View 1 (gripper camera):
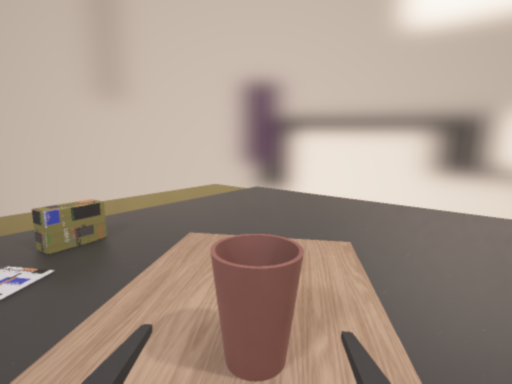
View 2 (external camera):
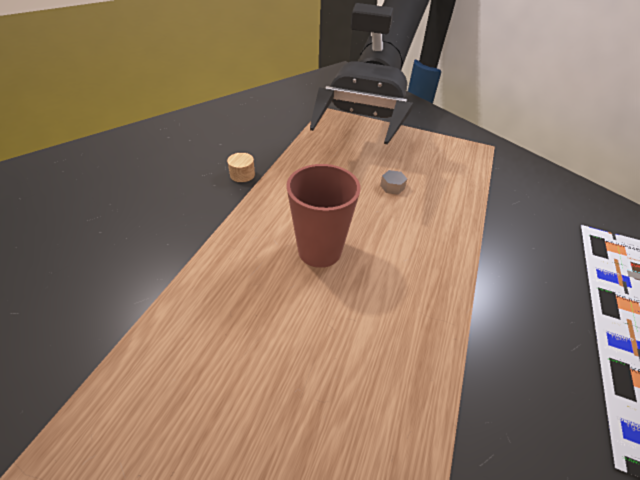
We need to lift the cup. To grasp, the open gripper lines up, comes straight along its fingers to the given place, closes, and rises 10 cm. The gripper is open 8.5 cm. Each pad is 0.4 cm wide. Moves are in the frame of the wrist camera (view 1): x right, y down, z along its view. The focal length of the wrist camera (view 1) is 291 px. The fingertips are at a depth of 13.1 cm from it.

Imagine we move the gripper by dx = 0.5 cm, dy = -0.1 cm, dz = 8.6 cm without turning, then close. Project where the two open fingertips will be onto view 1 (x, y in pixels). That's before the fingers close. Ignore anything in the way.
(200, 272) and (314, 276)

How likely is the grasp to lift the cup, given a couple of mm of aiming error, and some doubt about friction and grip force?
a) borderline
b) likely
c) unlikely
a
